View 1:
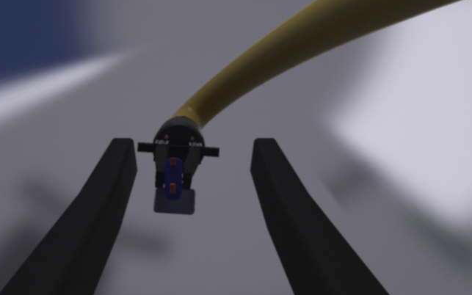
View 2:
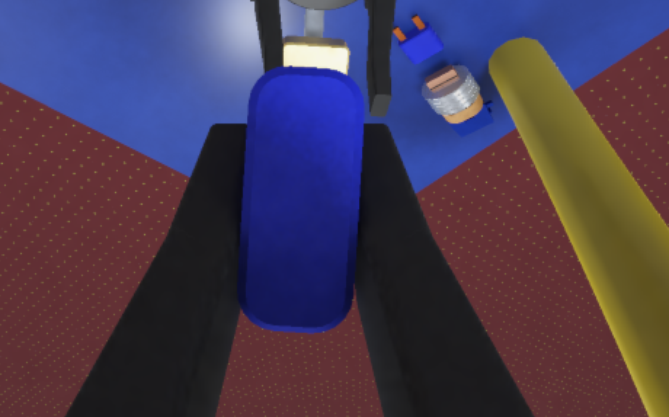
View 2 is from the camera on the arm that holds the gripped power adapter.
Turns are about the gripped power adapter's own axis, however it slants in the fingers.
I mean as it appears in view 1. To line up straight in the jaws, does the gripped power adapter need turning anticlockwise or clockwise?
clockwise
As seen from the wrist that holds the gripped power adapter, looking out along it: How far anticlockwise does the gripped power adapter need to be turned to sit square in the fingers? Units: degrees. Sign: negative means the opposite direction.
3
